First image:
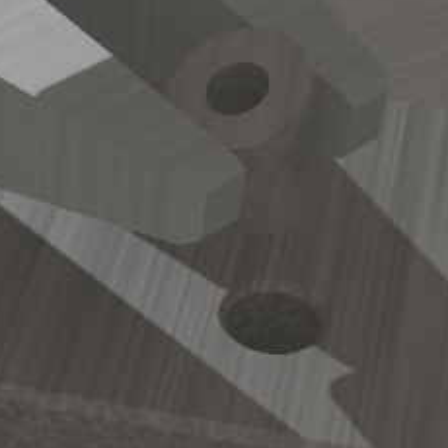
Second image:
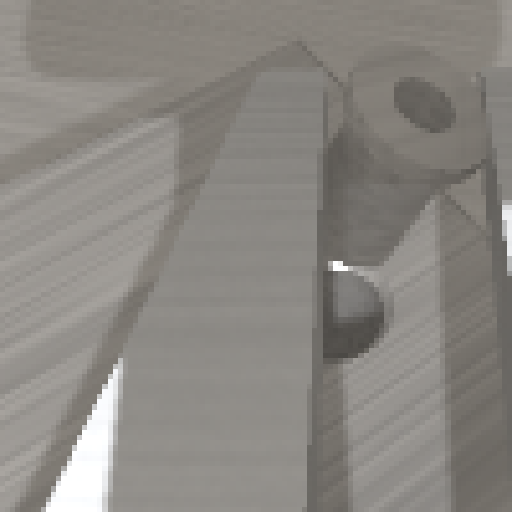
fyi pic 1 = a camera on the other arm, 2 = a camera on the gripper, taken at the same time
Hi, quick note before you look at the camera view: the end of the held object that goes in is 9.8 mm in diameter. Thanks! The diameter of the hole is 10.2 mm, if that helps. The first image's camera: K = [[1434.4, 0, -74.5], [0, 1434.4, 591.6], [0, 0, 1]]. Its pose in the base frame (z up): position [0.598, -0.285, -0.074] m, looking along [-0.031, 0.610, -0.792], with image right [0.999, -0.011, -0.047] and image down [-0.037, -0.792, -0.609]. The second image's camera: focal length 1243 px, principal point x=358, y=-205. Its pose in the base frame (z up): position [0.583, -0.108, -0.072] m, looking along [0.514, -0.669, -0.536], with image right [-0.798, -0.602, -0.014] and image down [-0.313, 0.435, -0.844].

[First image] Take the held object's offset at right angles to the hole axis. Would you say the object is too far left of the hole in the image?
Yes
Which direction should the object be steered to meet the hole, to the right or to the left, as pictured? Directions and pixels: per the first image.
It should be steered to the right.
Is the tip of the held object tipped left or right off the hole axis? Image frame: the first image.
right
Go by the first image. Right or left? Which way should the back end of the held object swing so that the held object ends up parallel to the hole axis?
right
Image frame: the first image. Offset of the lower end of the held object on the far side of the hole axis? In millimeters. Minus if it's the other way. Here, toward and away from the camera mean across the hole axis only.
0
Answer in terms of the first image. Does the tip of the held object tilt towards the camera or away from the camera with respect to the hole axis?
away
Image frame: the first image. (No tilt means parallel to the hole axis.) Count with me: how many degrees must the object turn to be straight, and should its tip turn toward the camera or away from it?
20 degrees, toward the camera.
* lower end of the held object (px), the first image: x=266, y=192
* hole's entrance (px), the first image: x=274, y=315
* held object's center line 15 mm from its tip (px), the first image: x=239, y=96
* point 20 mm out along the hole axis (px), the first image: x=303, y=160
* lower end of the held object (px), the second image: x=347, y=220
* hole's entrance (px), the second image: x=332, y=306
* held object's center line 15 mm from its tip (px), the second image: x=418, y=113
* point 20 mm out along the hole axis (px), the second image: x=326, y=167
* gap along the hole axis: 16 mm
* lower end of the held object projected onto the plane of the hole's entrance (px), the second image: x=350, y=328
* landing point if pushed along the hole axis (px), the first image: x=246, y=311
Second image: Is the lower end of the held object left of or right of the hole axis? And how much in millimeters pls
right, 2 mm
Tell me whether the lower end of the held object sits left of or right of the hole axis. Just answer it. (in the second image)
right
